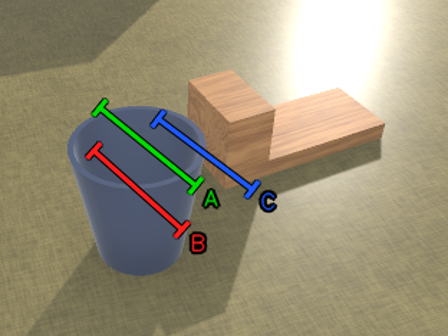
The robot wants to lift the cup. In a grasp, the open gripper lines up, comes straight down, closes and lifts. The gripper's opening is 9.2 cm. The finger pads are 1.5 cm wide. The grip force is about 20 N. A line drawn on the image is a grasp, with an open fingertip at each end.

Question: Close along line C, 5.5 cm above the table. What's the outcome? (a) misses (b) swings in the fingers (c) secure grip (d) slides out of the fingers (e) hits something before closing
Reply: d
